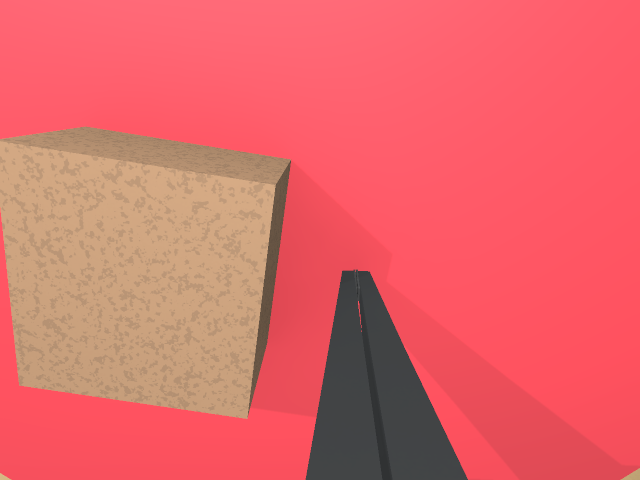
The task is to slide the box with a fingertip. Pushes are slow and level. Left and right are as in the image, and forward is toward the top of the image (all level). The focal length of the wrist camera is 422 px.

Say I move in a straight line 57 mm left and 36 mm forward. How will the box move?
It slides, and turns counterclockwise by about 35° (seen from above).
